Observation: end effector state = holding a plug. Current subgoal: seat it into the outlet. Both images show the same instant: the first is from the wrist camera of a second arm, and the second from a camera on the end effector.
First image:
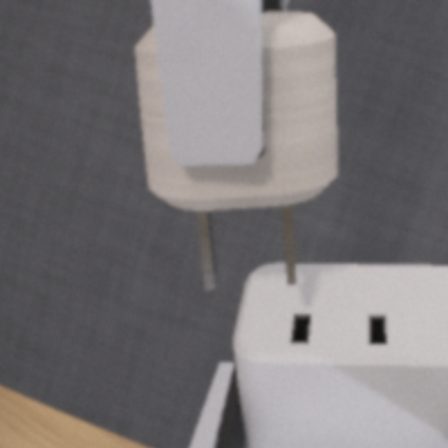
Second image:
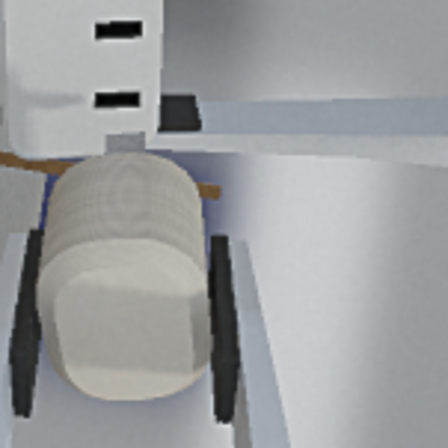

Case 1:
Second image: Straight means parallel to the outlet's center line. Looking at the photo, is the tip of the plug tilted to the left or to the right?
To the right.

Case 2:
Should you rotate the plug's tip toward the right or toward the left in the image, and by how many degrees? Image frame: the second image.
Toward the left, 11°

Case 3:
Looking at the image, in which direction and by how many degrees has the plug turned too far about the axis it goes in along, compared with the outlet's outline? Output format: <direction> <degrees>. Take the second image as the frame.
counterclockwise 8

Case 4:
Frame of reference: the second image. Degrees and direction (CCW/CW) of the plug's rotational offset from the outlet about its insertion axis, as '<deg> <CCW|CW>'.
8 CCW

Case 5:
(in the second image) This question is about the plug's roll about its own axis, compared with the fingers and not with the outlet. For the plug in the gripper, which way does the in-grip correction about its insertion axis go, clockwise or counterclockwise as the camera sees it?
clockwise

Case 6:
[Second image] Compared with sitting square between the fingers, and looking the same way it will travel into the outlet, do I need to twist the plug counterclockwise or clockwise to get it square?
clockwise

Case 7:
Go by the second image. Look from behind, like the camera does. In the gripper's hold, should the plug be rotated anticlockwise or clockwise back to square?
It should be rotated clockwise by 8 degrees.

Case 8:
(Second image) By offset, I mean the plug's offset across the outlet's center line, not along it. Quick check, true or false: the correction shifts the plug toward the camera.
True

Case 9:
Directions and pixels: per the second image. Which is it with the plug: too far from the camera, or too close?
Too far from the camera, 13.4 mm.
